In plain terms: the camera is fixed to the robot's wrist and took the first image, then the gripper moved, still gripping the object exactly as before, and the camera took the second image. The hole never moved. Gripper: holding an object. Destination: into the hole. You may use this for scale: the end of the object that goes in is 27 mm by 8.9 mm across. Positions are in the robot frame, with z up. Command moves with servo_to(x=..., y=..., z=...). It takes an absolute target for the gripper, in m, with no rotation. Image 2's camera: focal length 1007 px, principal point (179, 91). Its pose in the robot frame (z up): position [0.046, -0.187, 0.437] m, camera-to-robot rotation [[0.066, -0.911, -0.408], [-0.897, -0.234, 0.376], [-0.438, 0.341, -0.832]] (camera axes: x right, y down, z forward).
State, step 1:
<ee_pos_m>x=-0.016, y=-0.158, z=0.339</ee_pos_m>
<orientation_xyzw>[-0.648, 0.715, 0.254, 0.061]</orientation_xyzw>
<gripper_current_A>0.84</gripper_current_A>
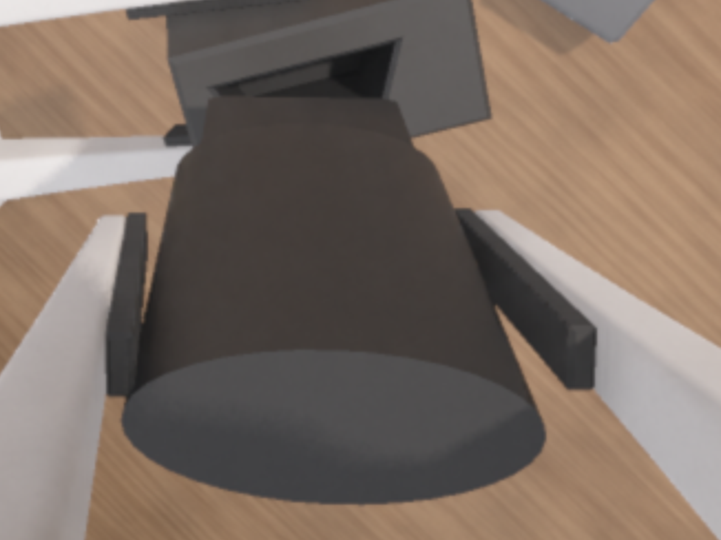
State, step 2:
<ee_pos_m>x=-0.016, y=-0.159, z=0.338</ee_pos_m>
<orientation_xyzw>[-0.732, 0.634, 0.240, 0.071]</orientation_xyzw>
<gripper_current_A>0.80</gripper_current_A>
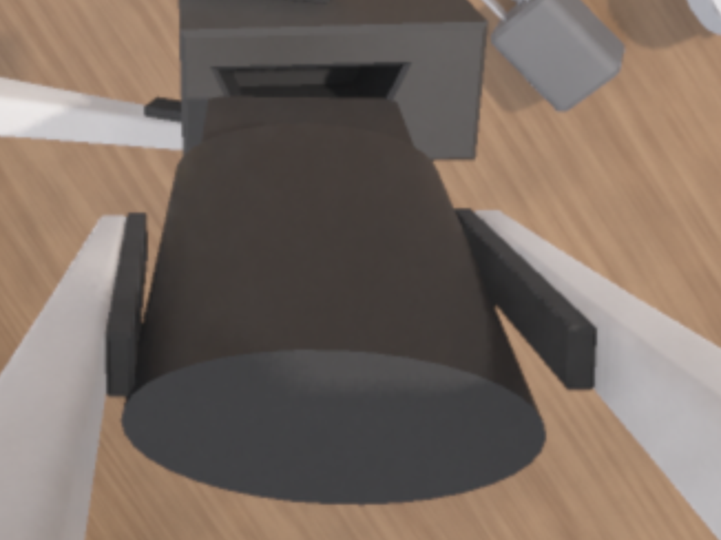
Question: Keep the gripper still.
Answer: servo_to(x=-0.016, y=-0.159, z=0.338)
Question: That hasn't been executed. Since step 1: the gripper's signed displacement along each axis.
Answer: x=0.000, y=-0.001, z=-0.001
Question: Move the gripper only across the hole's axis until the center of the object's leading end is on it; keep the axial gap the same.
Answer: servo_to(x=-0.018, y=-0.162, z=0.337)
